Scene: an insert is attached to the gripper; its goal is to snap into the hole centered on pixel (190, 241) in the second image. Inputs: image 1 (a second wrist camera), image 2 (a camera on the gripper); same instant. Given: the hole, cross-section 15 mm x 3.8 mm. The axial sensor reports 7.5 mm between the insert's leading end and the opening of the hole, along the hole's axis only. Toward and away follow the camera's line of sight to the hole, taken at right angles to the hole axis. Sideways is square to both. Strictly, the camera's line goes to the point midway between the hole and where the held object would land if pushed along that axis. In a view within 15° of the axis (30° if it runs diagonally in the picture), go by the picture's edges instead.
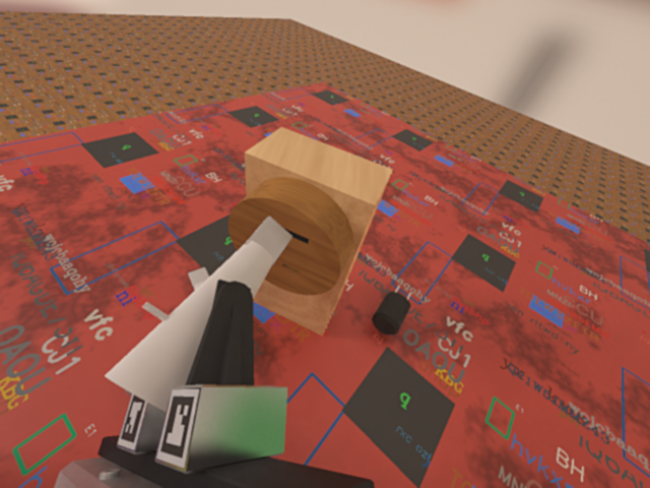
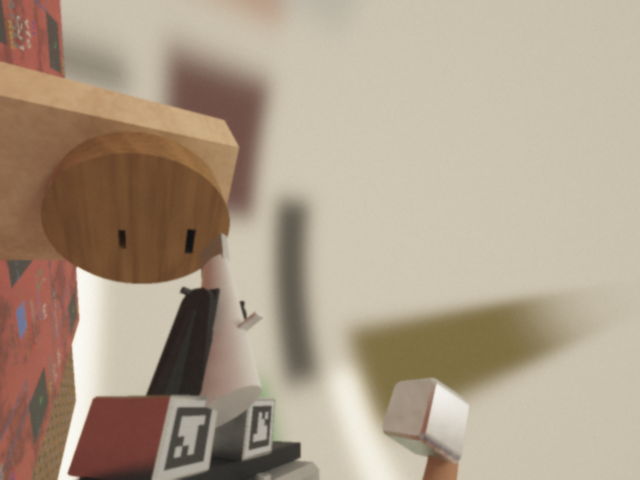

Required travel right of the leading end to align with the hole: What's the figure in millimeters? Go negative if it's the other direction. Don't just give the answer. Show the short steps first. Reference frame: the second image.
Leading end at (213, 243), hole at (190, 241)
Gap along the axis ≈ 7.5 mm
Pushed straight in, it lands at (211, 234)
Its miss has a component of 22.6 px right
Scale that way ≈ 2.2 px/mm
Offset = 22.6 / 2.2 = 10.3 mm
So: -10.3

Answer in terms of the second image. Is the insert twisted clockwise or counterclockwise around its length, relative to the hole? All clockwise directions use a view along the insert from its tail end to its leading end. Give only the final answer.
Clockwise

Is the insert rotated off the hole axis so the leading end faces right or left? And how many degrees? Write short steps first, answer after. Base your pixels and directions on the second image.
Leading end at (213, 243)
50 mm back along its center line: (218, 330)
If it were straight, that would be at (235, 329)
The difference has a component of 16.9 px left
At about 3.02 px/mm, that's 16.9 / 3.02 = 5.6 mm
Its tail end leans asin(5.6 / 50) = 6° that way, so its leading end points right
So: Right, 6°

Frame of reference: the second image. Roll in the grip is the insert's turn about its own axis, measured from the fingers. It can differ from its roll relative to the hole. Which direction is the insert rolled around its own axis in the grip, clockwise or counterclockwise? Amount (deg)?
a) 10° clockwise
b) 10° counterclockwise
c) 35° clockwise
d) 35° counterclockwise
b

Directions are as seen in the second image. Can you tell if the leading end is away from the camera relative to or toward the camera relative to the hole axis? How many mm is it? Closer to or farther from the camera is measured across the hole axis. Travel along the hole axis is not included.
Toward, 2.5 mm

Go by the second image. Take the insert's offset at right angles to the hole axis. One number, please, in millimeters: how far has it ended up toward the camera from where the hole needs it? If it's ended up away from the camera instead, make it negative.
+2.5 mm

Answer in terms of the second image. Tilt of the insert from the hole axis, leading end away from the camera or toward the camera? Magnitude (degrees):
Away, 3°

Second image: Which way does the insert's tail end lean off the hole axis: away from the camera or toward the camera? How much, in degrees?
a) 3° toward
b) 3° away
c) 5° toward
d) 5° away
a
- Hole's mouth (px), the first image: (295, 235)
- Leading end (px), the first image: (279, 227)
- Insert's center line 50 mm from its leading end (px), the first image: (207, 320)
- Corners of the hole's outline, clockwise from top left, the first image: (282, 227), (309, 239), (308, 244), (281, 232)
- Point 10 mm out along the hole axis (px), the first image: (285, 248)
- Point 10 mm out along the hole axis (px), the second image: (192, 255)
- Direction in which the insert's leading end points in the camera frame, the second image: [-0.31, -0.63, 0.72]
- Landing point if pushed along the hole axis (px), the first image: (287, 218)
